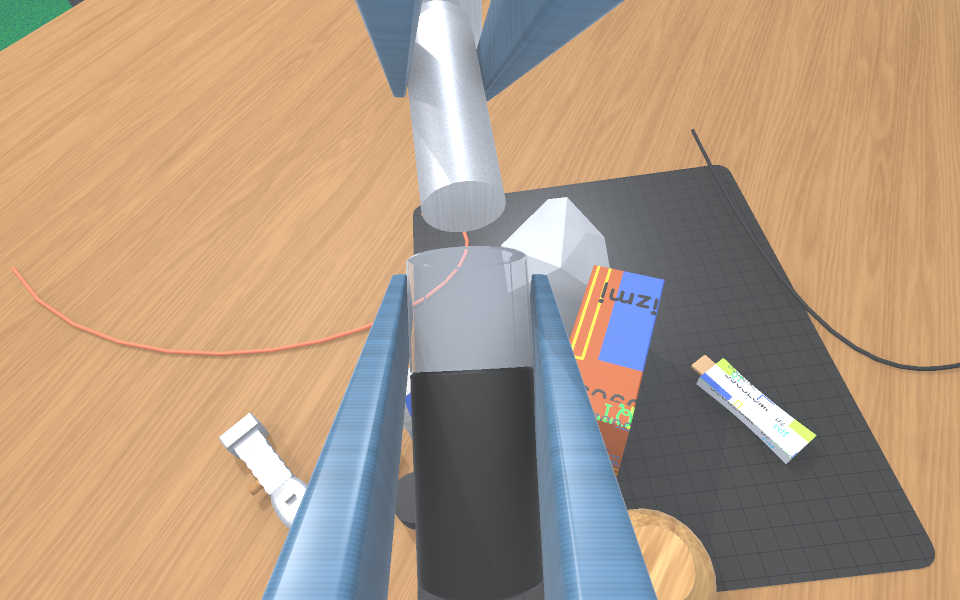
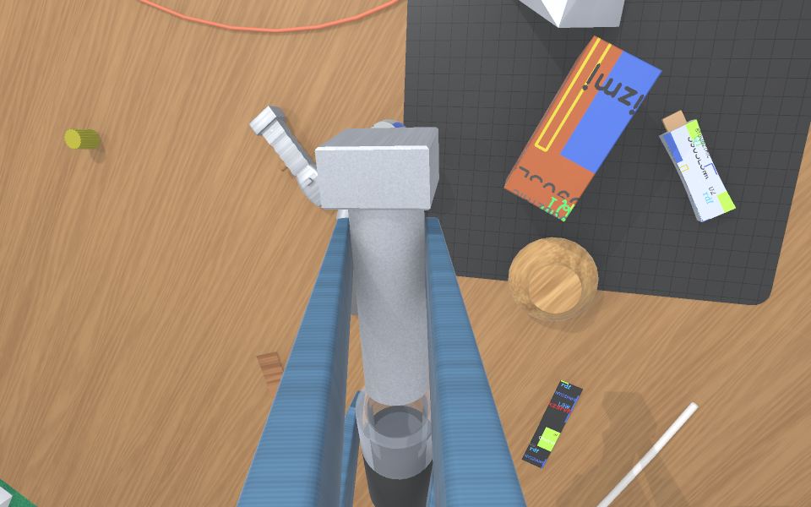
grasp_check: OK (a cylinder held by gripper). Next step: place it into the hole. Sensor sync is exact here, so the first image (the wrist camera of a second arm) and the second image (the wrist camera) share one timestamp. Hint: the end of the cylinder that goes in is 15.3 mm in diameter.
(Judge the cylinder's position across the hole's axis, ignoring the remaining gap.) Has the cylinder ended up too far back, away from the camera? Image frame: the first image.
Yes
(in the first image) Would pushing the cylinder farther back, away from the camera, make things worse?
Yes
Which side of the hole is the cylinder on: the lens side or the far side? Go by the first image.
the far side
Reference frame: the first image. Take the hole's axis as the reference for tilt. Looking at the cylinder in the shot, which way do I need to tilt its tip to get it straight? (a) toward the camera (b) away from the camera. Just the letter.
b
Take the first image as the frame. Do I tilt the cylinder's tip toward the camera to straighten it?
No.
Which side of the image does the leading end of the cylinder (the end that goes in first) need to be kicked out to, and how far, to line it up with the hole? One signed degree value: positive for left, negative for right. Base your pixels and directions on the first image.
5°
